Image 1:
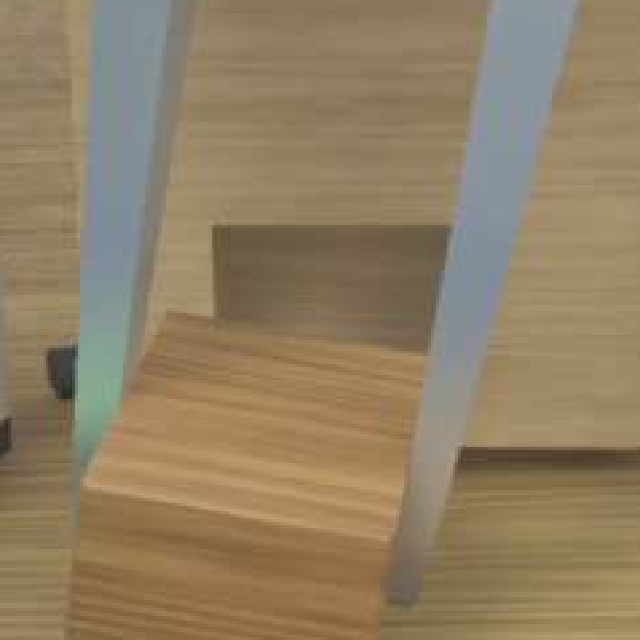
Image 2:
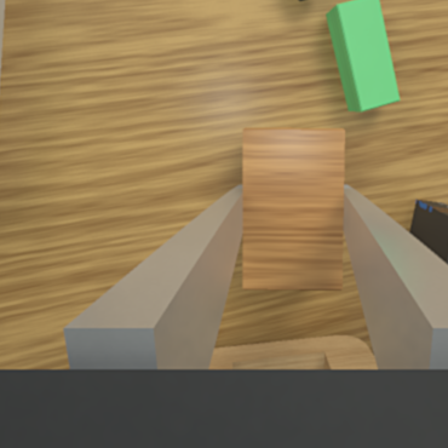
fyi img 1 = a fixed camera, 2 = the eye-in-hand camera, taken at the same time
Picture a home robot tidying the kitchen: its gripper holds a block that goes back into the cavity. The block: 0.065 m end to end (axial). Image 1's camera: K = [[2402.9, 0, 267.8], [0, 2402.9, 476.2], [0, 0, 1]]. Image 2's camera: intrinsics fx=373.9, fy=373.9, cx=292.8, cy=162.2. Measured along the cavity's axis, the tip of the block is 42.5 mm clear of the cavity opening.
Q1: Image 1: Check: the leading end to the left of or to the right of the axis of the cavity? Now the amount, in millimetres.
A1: left, 2.8 mm
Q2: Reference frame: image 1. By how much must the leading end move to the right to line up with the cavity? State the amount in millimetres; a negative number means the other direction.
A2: 2.8
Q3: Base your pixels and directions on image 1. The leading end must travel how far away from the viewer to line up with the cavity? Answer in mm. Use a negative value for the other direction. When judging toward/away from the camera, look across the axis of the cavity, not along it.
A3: -5.9
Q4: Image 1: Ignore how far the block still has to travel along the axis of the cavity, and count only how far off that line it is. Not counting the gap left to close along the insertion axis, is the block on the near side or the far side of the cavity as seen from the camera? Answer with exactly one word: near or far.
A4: far
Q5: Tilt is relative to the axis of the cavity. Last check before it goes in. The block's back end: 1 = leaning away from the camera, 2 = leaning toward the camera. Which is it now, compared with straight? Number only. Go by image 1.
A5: 1
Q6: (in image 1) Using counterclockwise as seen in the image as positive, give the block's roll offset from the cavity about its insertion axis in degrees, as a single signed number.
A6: -10
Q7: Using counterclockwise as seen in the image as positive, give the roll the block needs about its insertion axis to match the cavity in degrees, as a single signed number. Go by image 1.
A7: 10
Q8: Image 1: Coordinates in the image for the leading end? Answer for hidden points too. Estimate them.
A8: (288, 402)
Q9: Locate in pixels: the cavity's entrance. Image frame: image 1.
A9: (342, 303)
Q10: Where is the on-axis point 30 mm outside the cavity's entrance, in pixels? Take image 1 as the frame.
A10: (326, 350)
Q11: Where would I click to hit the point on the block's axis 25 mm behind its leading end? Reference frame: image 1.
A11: (266, 466)
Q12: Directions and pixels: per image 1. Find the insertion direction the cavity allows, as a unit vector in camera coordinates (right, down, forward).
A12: [0.11, -0.31, 0.94]
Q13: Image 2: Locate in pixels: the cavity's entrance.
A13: (283, 377)
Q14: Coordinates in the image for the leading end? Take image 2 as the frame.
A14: (292, 280)
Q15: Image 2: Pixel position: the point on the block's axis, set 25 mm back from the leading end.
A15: (293, 222)
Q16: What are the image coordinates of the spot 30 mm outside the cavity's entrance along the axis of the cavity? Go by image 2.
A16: (283, 313)
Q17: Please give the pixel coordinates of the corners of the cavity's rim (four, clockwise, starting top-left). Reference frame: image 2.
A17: (232, 362), (324, 351), (340, 394), (233, 408)
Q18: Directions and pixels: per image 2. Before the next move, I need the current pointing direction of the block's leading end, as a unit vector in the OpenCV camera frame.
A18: [-0.01, 1.00, 0.07]
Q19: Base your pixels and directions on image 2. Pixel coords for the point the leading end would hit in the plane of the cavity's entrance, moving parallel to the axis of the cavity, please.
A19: (292, 368)
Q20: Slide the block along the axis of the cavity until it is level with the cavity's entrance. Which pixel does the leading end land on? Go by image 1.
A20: (315, 330)
